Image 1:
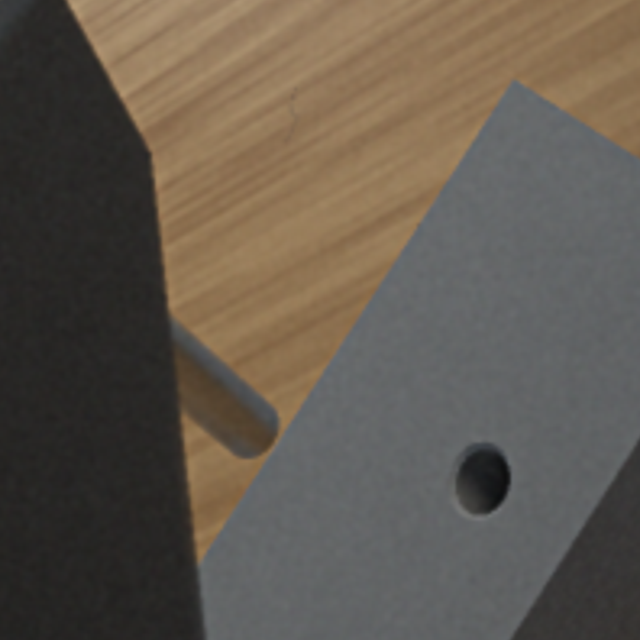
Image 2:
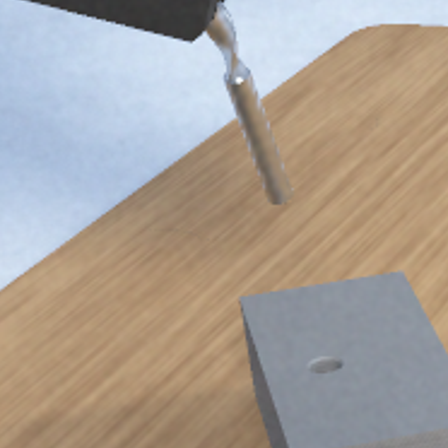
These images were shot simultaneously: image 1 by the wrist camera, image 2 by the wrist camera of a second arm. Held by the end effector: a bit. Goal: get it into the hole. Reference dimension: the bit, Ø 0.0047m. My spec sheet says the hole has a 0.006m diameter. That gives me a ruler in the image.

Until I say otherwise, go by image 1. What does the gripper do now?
Tilt the bit's rear end 10° toward the bottom of the picture and 15° to the far side, pivoting on its leading end. Shift the bit 3 mm toward the top of the picture and 3 mm to the far side. Then slide it straight in.
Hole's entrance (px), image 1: [479, 480]
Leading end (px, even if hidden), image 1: [253, 430]
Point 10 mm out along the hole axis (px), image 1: [414, 454]
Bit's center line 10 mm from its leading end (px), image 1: [200, 385]
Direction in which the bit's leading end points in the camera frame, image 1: [0.36, 0.54, 0.76]
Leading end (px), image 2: [281, 198]
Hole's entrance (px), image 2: [325, 364]
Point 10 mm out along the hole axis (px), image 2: [318, 316]
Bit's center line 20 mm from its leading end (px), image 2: [247, 105]
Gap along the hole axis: 33 mm
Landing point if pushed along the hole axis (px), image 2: [305, 363]
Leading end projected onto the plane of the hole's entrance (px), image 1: [492, 520]
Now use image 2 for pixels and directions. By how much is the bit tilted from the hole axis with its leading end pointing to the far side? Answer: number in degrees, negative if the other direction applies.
15
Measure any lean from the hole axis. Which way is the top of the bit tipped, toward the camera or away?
toward
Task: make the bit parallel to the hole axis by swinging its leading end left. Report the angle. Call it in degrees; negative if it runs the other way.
9
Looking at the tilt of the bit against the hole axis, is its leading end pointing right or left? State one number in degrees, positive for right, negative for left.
9
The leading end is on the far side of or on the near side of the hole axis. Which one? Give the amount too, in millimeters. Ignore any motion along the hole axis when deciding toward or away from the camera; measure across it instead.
1 mm to the far side
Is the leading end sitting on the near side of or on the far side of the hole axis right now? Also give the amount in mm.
1 mm to the far side
